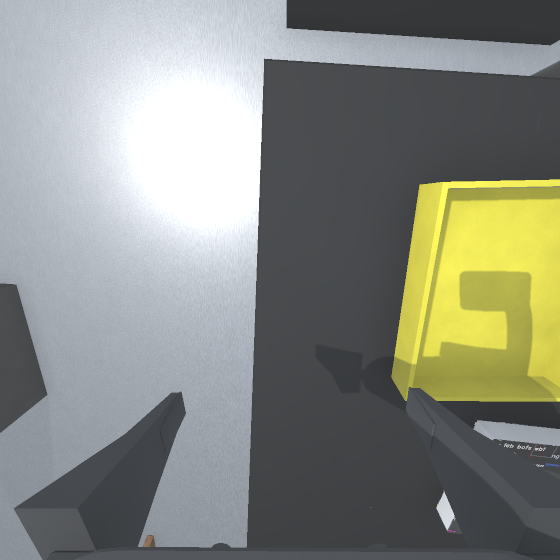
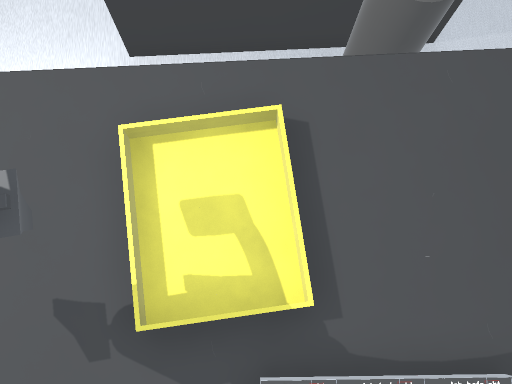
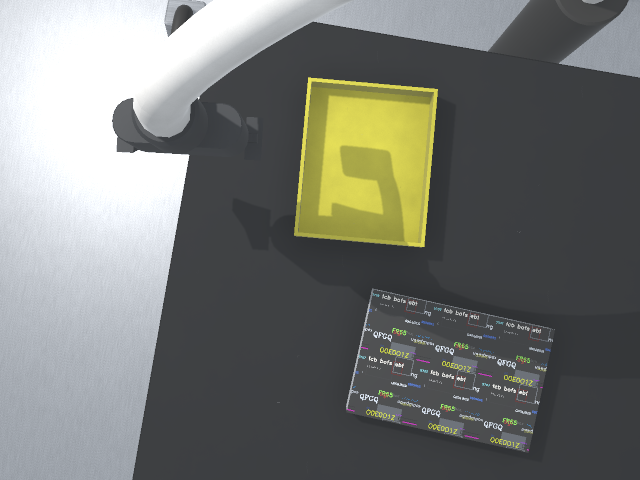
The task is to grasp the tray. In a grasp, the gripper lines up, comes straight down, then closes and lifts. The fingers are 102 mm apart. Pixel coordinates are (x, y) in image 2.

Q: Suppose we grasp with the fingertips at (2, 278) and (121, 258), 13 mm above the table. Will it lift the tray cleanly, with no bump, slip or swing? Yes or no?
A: No
